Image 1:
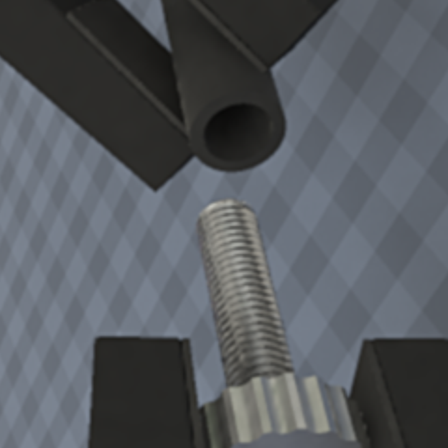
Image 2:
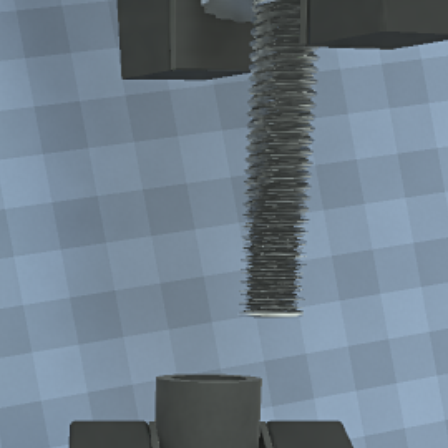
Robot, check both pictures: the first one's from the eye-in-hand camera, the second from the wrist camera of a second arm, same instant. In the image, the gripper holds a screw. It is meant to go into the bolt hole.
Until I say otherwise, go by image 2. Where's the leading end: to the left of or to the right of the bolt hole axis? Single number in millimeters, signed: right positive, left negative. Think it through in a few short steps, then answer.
Leading end at [270, 316], bolt hole at [208, 377]
Gap along the axis ≈ 7.1 mm
Pushed straight in, it lands at [267, 375]
Its miss has a component of 58.8 px right
Scale that way ≈ 8.52 px/mm
Offset = 58.8 / 8.52 = 6.9 mm
Answer: 6.9

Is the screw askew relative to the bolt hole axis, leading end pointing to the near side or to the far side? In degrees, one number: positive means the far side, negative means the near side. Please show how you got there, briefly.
If it were straight, the screw would be seen about 89° from end-on
It's seen about 89° from end-on
Its back end leans 89 - 89 = 0°
Answer: 0

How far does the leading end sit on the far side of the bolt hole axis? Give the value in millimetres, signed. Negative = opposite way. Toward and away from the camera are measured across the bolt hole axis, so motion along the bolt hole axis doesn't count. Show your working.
Image 2: leading end at [270, 316], bolt hole at [208, 377]
Image 1: leading end at [226, 221], bolt hole at [237, 133]
Let g be the gap along the axis, d the offset away from image 2's camera, and s the offset to the right in image 2
s ≈ 6.9 mm
In image 2 it looks 7.4 mm out along the axis: 1.0 g + 0.08 d = 7.4
In image 1 it looks 10.3 mm out along the axis: 0.61 g + 0.72 d + 0.33 s = 10.3
Solving: g = 7.0 mm, d = 5.2 mm
Answer: 5.2

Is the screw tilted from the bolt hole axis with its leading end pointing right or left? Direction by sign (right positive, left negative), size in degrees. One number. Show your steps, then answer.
Leading end at [270, 316]
30 mm back along its center line: [284, 51]
If it were straight, that would be at [283, 51]
The difference has a component of 0.7 px right
At about 9.02 px/mm, that's 0.7 / 9.02 = 0.1 mm
Its back end leans asin(0.1 / 30) = 0° that way
Answer: 0

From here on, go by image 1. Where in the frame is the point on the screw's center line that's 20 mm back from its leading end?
[250, 332]

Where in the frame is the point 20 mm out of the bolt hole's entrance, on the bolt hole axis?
[264, 237]

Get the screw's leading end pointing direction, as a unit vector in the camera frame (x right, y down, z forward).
[-0.06, -0.76, 0.65]

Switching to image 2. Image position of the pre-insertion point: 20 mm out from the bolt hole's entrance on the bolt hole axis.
[215, 203]

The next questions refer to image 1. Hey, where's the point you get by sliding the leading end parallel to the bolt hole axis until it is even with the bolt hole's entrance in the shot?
[218, 186]

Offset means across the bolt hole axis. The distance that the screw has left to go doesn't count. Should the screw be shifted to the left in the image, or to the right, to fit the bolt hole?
It should be shifted to the right.

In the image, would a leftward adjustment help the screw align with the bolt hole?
No

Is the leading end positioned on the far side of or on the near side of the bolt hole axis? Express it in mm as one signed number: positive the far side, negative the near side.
7.6

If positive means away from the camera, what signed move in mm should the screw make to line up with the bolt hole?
-7.6 mm
